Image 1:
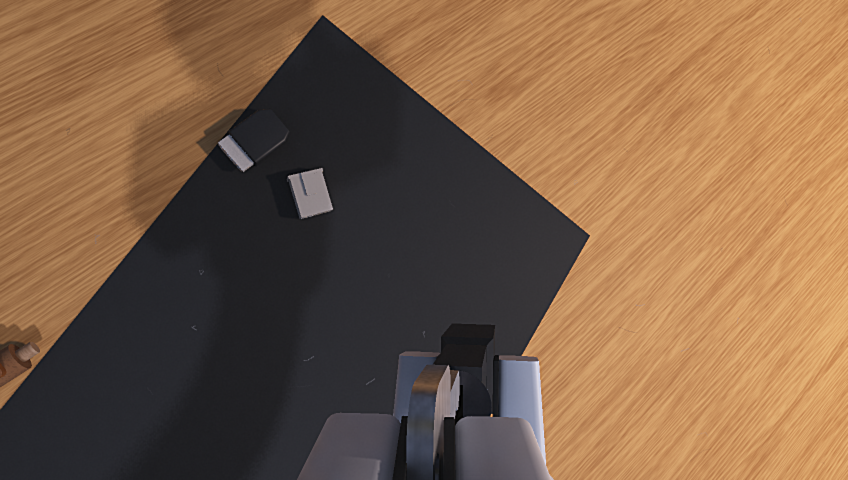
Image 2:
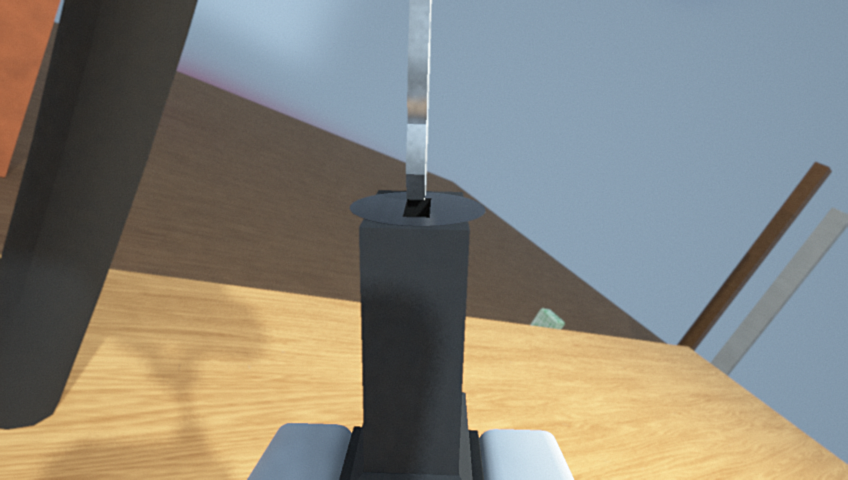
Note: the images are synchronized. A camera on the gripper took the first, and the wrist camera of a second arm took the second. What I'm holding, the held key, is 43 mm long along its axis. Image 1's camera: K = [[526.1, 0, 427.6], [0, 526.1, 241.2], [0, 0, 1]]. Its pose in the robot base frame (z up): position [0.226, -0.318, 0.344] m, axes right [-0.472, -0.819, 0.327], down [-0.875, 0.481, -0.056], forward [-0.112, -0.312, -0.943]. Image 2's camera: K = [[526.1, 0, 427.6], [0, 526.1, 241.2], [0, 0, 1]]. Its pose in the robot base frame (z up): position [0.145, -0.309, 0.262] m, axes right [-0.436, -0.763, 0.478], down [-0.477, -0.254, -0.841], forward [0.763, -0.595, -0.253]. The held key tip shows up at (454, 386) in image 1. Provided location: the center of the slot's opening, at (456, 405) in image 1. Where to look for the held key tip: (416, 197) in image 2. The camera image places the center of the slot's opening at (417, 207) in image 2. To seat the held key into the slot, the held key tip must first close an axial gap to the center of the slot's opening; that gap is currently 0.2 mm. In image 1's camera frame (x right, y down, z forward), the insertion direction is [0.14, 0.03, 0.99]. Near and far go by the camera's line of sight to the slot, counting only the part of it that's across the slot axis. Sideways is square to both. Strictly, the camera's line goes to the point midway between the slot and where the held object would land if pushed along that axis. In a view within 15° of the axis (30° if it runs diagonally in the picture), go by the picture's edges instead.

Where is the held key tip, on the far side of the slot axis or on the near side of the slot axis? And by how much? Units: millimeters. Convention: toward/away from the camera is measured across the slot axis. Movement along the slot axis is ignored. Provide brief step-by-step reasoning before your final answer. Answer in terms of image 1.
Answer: Image 1: tip at (454, 386), slot at (456, 405)
Image 2: tip at (416, 197), slot at (417, 207)
Let g be the gap along the axis, d the offset away from image 1's camera, and s the offset to the right in image 1
s ≈ -1.5 mm
In image 1 it looks -3.2 mm out along the axis: 0.28 g + 0.96 d + 0.03 s = -3.2
In image 2 it looks 1.1 mm out along the axis: 0.97 g - 0.23 d - 0.09 s = 1.1
Solving: g = 0.2 mm, d = -3.3 mm
Answer: near side, 3.3 mm

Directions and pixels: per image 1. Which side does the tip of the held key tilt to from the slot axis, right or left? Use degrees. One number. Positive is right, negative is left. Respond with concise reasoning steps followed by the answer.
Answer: Tip at (454, 386)
30 mm back along its center line: (434, 441)
If it were straight, that would be at (432, 441)
The difference has a component of 2.1 px right
At about 7.82 px/mm, that's 2.1 / 7.82 = 0.3 mm
Its back end leans asin(0.3 / 30) = 1° that way, so its tip points left
Answer: -1

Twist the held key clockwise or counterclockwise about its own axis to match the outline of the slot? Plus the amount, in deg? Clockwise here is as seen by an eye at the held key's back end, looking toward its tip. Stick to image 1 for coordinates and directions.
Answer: 0°
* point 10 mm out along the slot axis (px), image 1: (450, 422)
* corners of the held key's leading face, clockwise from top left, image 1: (449, 380), (459, 380), (459, 392), (449, 391)
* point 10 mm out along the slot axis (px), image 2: (419, 100)
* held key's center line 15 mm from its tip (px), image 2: (419, 42)
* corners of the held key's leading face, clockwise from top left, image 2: (407, 194), (425, 195), (424, 199), (406, 199)
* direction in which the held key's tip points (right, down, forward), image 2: [-0.03, 0.95, 0.31]
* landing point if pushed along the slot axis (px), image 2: (416, 198)
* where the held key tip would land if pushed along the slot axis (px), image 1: (454, 385)
